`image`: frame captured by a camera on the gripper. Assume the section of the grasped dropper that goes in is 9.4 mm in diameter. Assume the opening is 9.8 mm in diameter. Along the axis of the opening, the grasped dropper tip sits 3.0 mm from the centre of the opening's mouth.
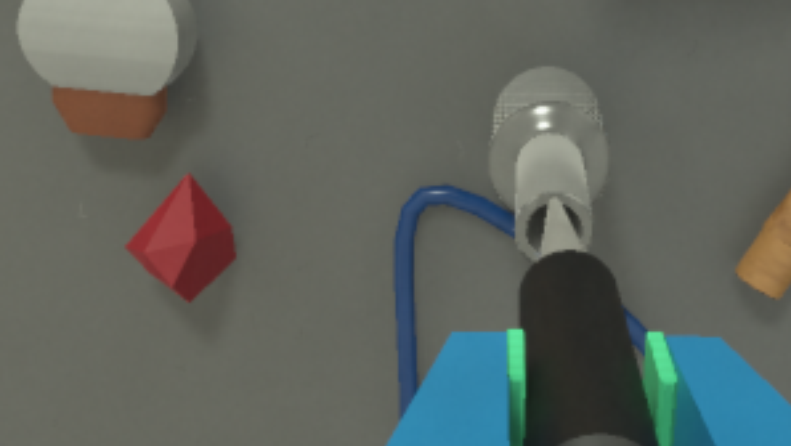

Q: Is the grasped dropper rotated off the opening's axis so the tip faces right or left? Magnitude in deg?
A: 1 degree left
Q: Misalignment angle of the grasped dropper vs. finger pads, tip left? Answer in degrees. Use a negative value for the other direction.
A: 0
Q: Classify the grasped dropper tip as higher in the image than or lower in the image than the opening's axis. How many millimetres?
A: 5.7 mm higher
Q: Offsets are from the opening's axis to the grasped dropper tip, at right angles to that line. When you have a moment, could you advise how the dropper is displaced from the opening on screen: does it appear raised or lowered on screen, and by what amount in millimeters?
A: Raised, 5.7 mm
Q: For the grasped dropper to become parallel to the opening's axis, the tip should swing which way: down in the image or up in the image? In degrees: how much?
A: 0 degrees
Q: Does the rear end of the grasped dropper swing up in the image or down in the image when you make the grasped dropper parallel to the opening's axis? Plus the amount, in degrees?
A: 0 degrees
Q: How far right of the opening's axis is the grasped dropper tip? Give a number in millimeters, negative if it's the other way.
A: -0.2
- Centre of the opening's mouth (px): (554, 230)
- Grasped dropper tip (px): (554, 202)
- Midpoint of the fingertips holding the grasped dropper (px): (581, 392)
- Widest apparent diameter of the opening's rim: 57 px
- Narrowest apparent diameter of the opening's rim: 54 px
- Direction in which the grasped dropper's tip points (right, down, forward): [0.05, -0.36, 0.93]
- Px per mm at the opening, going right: 5.8
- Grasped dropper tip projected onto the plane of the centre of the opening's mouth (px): (554, 198)
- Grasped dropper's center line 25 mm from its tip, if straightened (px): (557, 242)
